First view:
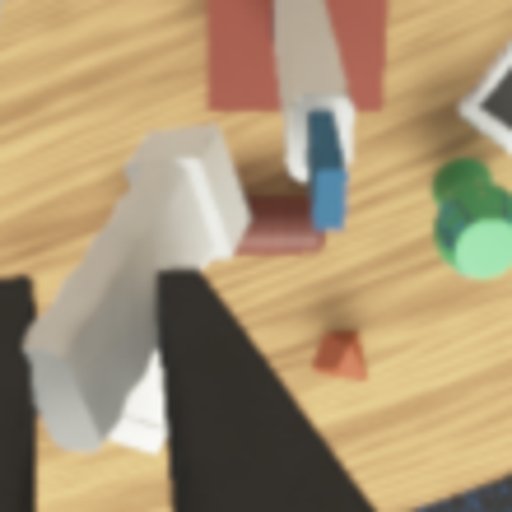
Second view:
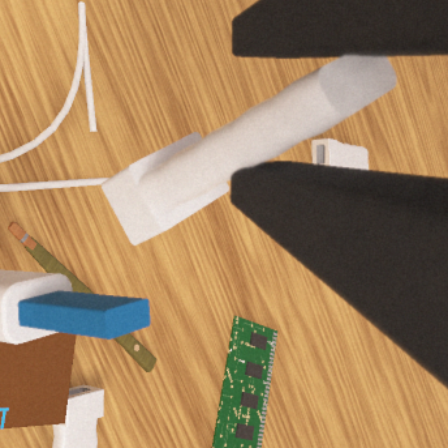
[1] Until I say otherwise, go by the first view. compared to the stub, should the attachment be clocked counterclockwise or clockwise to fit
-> clockwise
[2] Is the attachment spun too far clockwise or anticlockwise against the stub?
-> anticlockwise
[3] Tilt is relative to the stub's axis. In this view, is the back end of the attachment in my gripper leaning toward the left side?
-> Yes
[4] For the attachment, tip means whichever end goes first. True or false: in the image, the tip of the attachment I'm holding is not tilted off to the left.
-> True
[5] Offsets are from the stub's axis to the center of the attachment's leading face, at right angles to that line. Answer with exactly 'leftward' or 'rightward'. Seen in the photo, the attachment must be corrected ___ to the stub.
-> rightward
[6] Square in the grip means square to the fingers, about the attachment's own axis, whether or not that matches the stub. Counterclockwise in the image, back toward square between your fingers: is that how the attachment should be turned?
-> No
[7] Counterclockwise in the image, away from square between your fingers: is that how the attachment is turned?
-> Yes
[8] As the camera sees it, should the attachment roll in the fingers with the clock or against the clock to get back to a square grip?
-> with the clock
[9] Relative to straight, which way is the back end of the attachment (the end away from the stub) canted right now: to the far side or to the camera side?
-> Far side
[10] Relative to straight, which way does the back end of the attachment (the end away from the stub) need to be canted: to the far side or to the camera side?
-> Camera side
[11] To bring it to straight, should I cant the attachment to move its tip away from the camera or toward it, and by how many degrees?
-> Tip away from the camera, 8°
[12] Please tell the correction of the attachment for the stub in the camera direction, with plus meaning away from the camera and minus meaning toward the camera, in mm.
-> +7 mm
